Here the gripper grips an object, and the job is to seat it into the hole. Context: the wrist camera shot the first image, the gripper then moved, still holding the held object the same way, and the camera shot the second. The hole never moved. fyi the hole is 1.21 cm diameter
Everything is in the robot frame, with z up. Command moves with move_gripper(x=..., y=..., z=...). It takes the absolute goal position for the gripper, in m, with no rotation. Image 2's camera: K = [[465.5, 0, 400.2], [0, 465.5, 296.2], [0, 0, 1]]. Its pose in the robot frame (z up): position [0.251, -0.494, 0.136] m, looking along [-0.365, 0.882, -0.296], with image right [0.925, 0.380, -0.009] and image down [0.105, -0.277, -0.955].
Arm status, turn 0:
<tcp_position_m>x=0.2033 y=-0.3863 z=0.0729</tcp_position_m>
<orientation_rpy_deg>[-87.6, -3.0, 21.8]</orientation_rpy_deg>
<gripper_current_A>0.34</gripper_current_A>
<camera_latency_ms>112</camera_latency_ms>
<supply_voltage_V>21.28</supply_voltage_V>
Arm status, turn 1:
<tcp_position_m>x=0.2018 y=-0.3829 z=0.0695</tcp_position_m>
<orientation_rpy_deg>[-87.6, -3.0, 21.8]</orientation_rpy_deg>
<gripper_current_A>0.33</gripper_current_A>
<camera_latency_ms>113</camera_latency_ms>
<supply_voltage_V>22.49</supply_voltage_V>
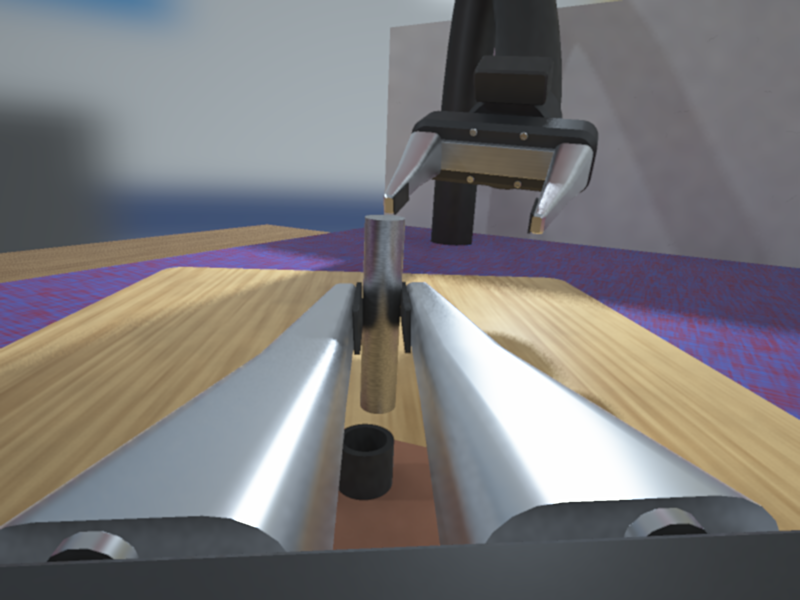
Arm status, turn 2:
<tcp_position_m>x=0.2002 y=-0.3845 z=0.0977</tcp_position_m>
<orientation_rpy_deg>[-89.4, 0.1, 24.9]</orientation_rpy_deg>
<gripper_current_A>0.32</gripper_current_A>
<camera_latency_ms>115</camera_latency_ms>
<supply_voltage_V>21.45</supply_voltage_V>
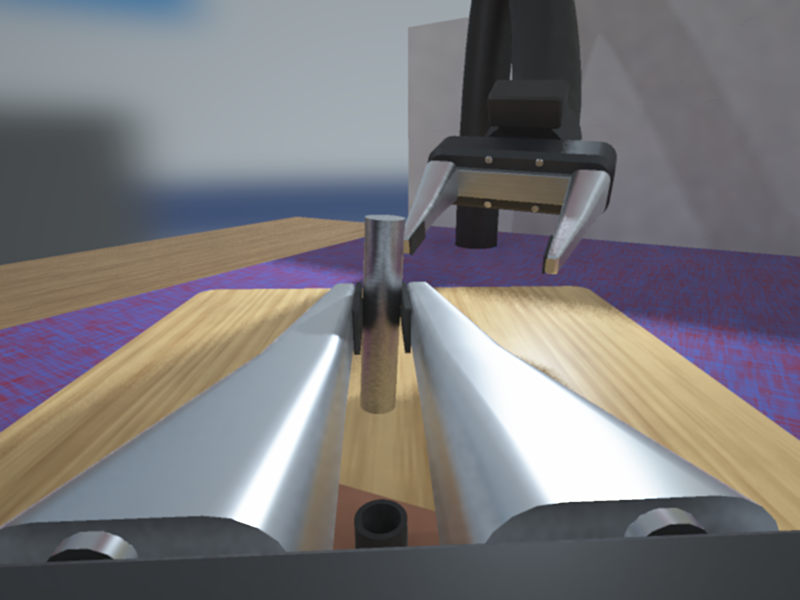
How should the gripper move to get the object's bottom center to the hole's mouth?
move_gripper(x=0.2013, y=-0.3867, z=0.0611)
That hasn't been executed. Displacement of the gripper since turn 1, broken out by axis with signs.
x=-0.0016 y=-0.0016 z=0.0282
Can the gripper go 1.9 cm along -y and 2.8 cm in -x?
move_gripper(x=0.1722, y=-0.4035, z=0.0977)
